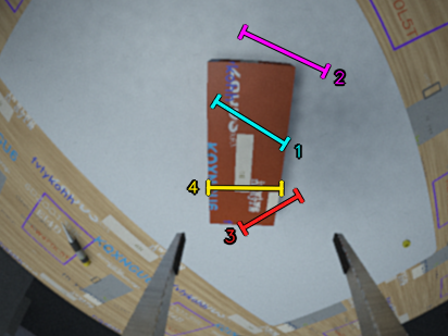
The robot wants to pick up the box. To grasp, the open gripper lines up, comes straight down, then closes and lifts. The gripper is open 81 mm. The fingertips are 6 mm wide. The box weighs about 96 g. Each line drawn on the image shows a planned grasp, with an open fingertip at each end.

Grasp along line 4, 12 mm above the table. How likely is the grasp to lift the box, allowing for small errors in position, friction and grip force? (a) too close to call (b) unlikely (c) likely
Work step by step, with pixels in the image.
Open fingertips: (208, 187) and (281, 188)
Way in: clear.
The fingers overlap it by 18 mm from their tips.
Width at the pads: 73 mm
Once gripped, the pads press on it head-on.
Weight: about 96 g
Center of mass: (245, 149), 48 mm horizontally from the middle of where it's gripped
The pads can hold that.
Answer: c
